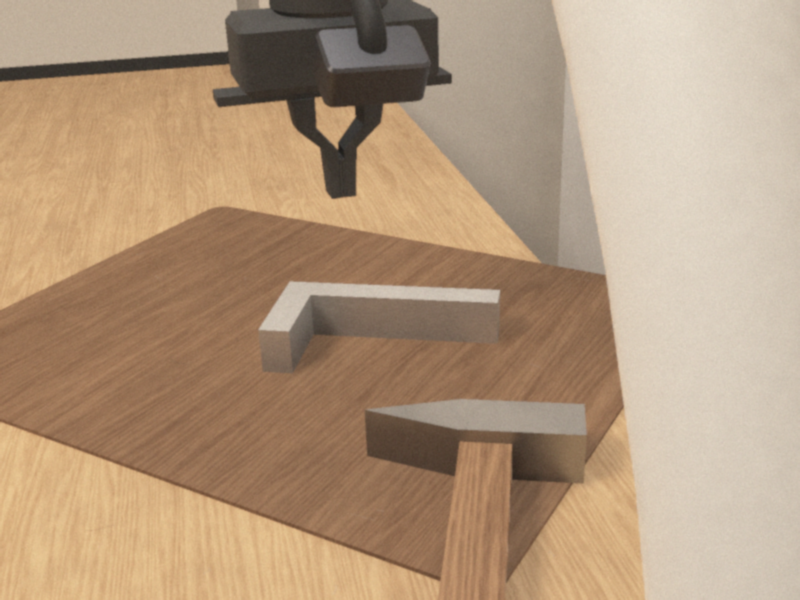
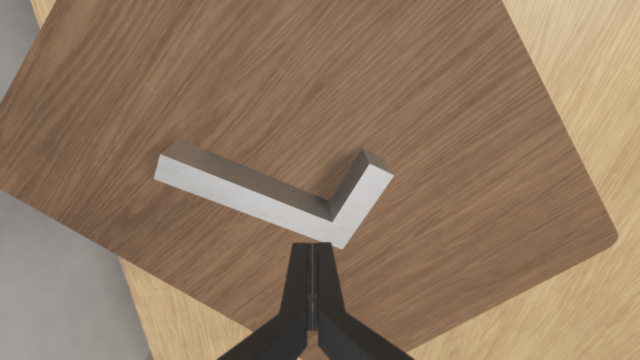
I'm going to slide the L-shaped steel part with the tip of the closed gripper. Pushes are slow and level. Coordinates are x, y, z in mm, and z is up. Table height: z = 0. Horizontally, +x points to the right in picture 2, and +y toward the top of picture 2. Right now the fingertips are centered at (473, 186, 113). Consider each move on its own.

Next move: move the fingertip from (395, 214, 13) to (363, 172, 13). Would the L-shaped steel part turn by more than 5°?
Yes.

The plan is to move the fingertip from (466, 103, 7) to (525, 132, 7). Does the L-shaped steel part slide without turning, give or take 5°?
No

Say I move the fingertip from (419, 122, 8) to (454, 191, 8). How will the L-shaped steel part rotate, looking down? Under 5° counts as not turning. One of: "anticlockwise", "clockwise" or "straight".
clockwise

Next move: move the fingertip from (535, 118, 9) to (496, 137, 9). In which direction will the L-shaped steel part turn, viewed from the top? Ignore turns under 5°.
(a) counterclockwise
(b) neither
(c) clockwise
b

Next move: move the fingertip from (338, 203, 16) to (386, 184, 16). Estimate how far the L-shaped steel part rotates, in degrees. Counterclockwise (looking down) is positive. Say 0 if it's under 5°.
0

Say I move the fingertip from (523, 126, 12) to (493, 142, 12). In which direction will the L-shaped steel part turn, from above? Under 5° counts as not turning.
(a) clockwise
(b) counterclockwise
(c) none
c

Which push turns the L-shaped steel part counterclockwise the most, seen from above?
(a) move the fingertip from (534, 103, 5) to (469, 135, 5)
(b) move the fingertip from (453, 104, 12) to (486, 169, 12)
(b)

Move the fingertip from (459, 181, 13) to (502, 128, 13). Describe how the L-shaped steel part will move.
It slides, and turns clockwise by about 15° (seen from above).

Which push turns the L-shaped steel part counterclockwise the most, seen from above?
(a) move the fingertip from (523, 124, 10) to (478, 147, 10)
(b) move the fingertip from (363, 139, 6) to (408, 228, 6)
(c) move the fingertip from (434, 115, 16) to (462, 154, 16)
(c)

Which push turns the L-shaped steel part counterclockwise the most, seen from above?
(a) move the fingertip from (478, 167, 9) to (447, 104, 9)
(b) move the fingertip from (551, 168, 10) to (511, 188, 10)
(b)
